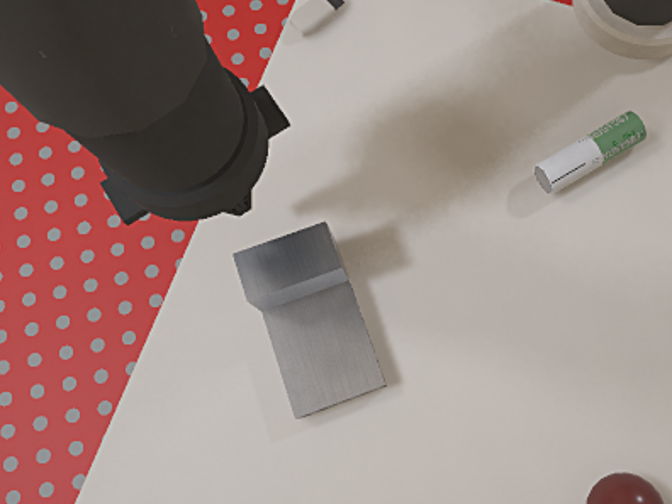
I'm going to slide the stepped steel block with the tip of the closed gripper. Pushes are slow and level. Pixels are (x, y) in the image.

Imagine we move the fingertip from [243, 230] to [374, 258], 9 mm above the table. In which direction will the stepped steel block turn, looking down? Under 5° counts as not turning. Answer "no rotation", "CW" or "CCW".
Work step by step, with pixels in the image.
In the image, it goes mostly right.
The center of mass is at [306, 301].
The push's line passes above the center of mass.
Pushing right, above the center of mass, turns it clockwise.
Answer: CW
